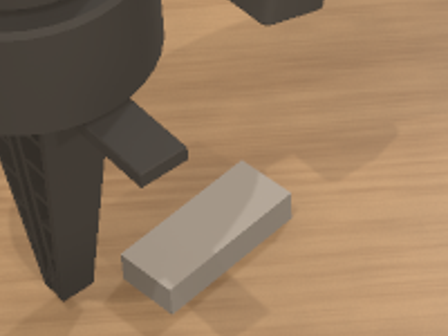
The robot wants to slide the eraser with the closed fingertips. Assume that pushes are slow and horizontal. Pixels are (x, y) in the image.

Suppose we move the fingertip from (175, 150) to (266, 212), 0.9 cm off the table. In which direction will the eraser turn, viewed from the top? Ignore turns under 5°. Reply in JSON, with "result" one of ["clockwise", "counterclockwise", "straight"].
{"result": "clockwise"}
